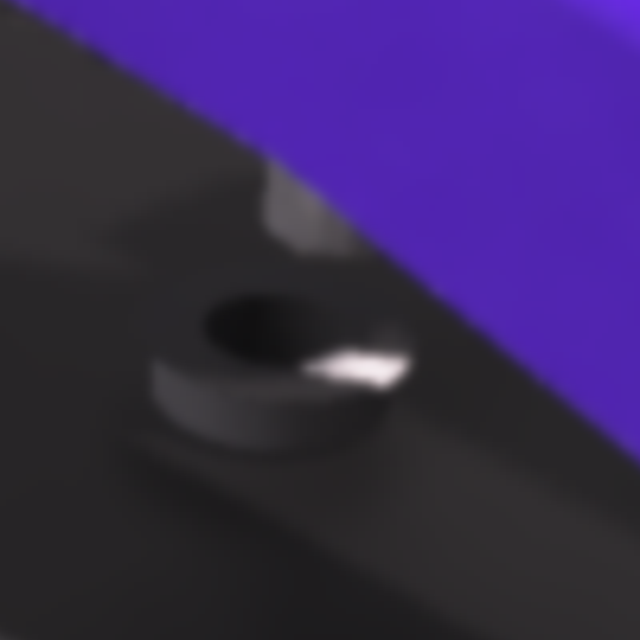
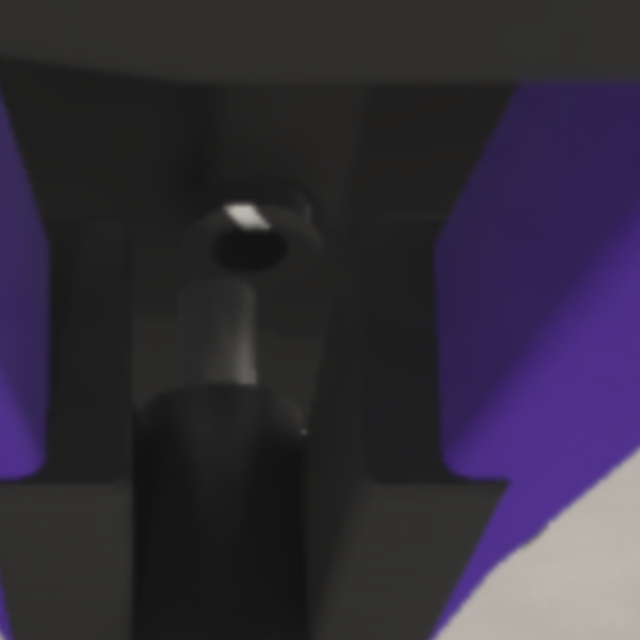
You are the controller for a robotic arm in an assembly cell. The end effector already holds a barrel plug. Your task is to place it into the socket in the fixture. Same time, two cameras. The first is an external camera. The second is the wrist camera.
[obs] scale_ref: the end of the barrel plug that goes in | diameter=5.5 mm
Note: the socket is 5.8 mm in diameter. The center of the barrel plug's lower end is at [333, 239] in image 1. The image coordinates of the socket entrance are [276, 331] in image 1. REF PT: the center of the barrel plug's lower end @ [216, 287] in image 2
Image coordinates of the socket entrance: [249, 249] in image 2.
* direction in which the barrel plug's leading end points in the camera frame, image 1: [-0.08, 0.95, 0.31]
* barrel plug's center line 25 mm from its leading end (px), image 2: [219, 608]
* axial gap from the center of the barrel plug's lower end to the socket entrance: 3.3 mm
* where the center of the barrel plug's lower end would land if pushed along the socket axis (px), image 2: [215, 246]
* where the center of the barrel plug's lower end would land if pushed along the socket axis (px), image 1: [327, 314]
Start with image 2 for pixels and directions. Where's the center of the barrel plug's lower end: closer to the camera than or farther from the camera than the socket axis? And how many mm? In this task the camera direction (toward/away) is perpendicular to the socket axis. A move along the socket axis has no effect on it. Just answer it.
closer, 0.5 mm
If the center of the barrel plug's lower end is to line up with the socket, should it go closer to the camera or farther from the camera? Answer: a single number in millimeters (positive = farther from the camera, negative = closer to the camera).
0.5
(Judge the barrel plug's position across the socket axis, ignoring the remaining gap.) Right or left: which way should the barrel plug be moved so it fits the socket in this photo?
right
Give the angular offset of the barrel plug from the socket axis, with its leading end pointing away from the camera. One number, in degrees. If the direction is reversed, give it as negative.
0
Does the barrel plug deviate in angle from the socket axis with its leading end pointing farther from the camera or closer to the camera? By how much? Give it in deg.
0°
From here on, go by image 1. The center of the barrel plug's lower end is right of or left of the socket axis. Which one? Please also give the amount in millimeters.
right, 1.9 mm
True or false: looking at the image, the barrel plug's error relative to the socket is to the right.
True
